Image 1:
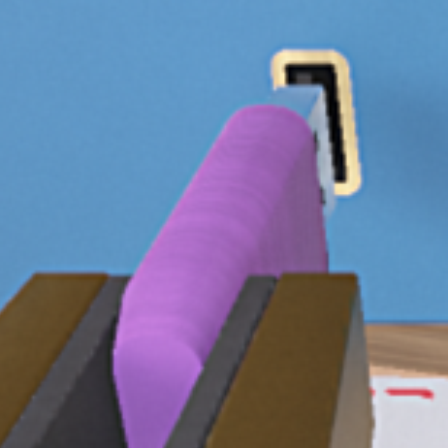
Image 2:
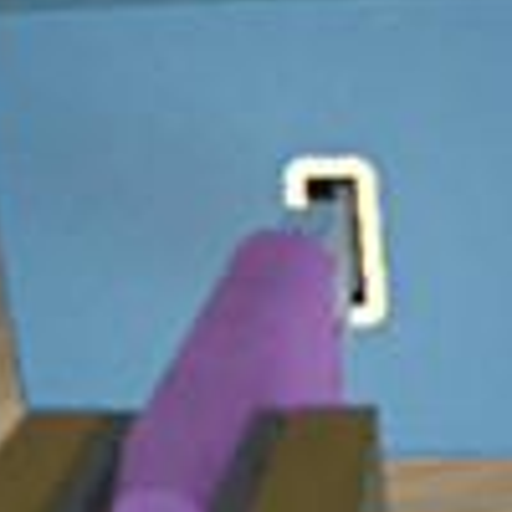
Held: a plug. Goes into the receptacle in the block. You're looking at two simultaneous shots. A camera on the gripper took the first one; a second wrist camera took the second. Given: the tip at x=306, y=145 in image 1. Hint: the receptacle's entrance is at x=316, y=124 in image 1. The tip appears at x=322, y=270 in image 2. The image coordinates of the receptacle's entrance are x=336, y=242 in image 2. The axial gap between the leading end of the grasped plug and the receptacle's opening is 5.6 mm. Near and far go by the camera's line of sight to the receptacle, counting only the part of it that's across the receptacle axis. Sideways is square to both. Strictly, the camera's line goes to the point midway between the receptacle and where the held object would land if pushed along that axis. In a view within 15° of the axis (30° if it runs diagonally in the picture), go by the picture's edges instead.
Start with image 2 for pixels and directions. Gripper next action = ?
It's lined up and straight, so push it straight in.
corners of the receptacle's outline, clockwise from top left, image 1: x=283, y=62, x=335, y=62, x=348, y=183, x=298, y=183
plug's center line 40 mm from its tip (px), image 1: x=200, y=360
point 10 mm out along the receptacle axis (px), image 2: x=312, y=290
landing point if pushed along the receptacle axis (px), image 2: x=335, y=244
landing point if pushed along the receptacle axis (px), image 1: x=317, y=122
